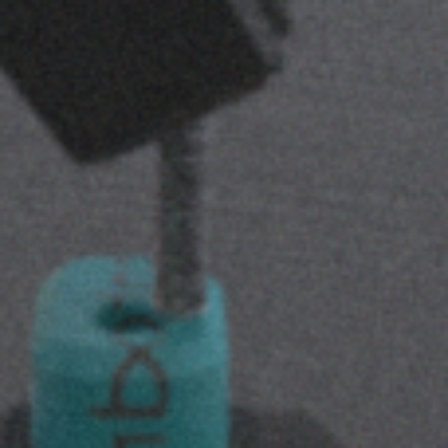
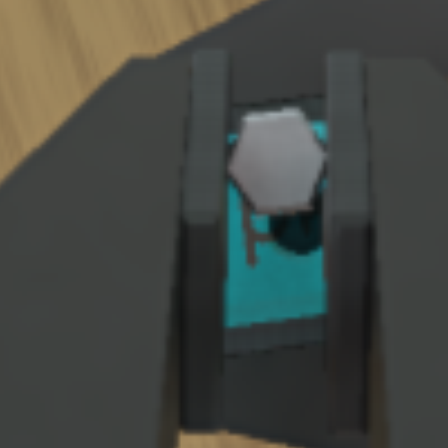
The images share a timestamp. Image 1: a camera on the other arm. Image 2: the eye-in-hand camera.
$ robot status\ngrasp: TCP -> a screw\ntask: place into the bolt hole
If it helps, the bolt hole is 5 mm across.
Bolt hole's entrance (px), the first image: [129, 316]
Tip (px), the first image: [180, 307]
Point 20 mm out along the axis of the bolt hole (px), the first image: [129, 39]
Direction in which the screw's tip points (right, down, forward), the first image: [0.00, 0.98, 0.21]
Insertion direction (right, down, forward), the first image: [0.00, 0.98, 0.21]
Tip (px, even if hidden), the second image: [277, 171]
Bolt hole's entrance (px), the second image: [301, 219]
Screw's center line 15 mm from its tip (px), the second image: [277, 166]
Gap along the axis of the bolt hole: 0.2 mm
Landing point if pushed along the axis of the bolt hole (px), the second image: [277, 171]
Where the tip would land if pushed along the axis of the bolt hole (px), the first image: [180, 309]
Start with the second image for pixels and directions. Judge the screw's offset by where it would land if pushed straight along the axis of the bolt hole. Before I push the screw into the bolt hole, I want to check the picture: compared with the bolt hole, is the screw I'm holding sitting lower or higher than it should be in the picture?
higher
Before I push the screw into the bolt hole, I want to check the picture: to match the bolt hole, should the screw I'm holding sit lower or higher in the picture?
lower
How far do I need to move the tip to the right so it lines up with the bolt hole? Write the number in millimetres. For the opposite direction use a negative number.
1.8
